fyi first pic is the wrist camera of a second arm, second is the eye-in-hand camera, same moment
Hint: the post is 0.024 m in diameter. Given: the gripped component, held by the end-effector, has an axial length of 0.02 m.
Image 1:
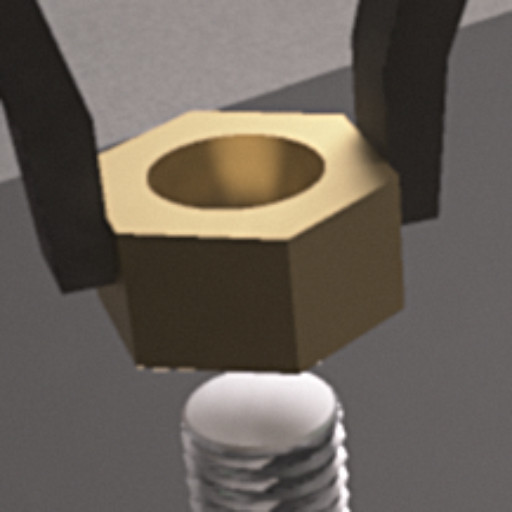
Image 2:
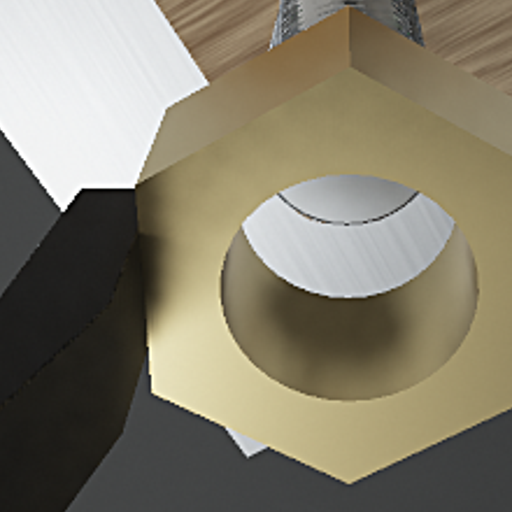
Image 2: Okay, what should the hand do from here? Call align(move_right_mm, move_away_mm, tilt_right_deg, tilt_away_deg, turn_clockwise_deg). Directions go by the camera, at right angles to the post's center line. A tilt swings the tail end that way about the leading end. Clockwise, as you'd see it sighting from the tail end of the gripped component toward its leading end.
align(-0.1, 0.1, 0, 0, 0)
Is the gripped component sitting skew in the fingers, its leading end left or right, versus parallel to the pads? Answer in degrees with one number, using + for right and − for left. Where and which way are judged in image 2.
0
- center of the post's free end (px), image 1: (260, 405)
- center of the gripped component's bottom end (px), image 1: (249, 303)
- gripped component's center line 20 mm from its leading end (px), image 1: (236, 173)
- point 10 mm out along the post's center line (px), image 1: (254, 346)
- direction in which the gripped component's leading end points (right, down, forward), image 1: [0.03, 0.81, 0.58]
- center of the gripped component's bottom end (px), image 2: (348, 201)
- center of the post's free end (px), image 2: (347, 144)
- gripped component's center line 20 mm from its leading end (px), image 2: (349, 291)
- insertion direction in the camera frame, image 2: [0.00, -0.41, 0.91]
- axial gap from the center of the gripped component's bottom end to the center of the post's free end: 17 mm
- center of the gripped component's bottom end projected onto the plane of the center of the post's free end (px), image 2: (348, 143)
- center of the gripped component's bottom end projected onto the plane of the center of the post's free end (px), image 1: (259, 406)
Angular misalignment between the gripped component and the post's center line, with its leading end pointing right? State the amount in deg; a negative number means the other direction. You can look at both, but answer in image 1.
0
